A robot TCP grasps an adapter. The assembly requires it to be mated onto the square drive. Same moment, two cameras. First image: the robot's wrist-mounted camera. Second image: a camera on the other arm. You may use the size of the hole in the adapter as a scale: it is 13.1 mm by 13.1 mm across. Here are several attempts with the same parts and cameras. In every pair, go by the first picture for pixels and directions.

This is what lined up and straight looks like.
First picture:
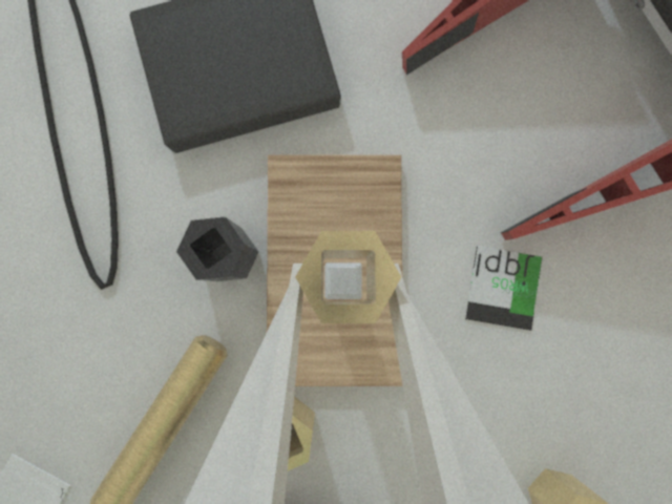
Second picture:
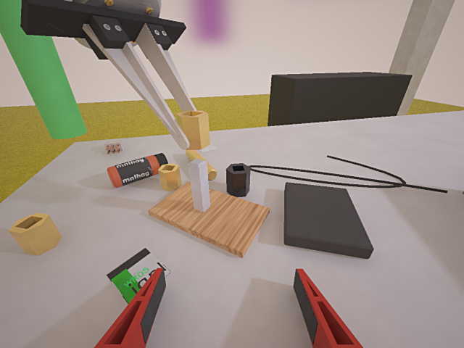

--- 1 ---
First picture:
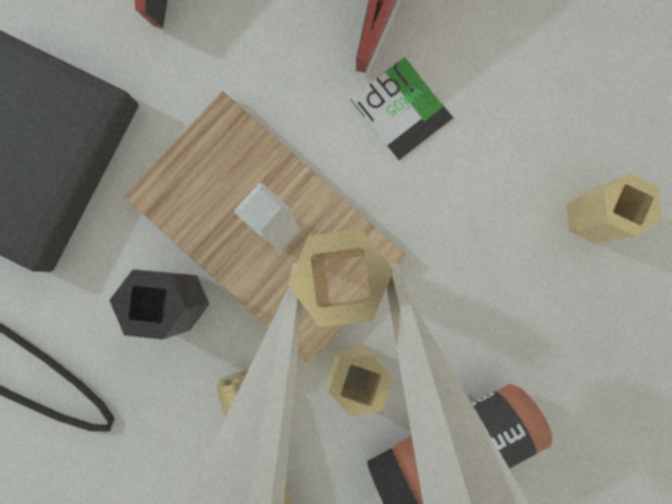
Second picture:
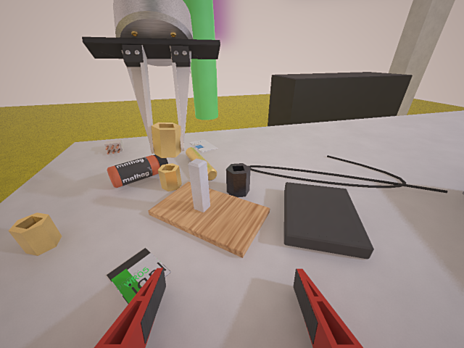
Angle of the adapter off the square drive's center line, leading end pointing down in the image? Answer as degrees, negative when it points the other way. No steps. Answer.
0
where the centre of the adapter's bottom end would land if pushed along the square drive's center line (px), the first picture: [347, 279]
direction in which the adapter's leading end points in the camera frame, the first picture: [0.11, 0.05, 0.99]
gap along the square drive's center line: 0.0016 m

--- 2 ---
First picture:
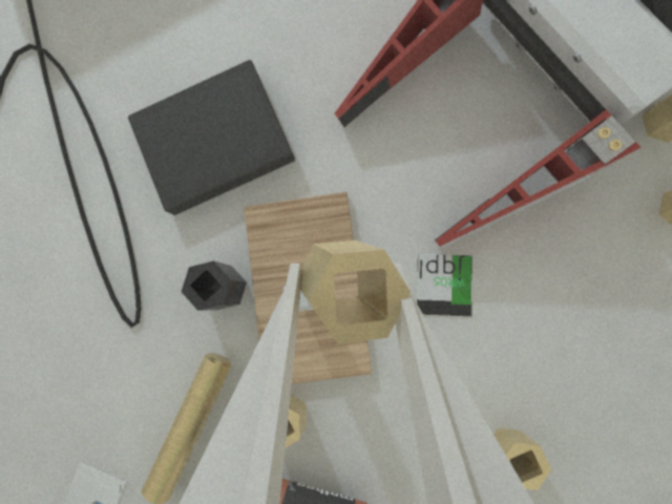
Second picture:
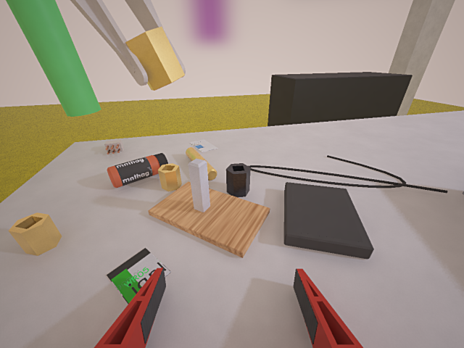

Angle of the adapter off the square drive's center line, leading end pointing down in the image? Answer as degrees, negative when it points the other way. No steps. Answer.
-13
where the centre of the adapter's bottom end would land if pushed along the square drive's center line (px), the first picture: [345, 286]
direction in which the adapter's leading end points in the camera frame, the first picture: [-0.21, -0.15, 0.97]
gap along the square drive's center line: 0.0680 m

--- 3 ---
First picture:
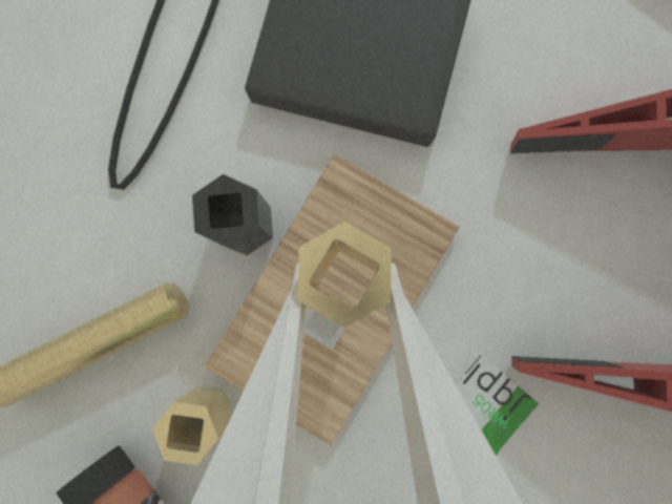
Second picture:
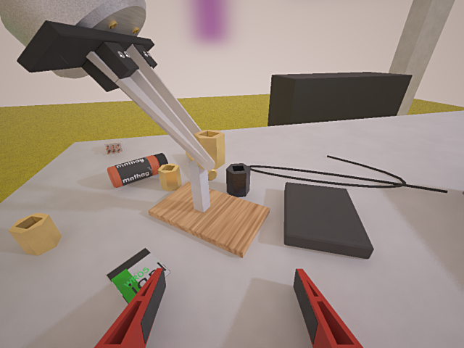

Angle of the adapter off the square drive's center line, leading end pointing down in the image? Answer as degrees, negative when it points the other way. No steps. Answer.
1
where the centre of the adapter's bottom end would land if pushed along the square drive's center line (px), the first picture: [346, 280]
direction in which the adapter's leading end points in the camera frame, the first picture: [0.05, 0.08, 1.00]
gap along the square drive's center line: 0.0006 m
